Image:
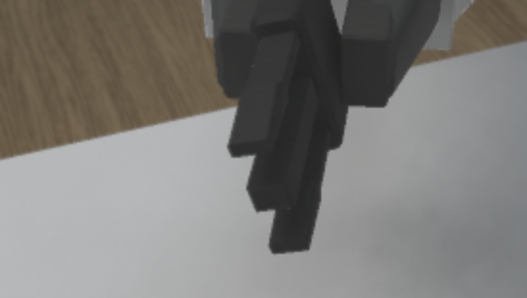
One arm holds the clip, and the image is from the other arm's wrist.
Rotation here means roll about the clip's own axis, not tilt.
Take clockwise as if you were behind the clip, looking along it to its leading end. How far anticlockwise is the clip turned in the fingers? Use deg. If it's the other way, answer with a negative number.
-15
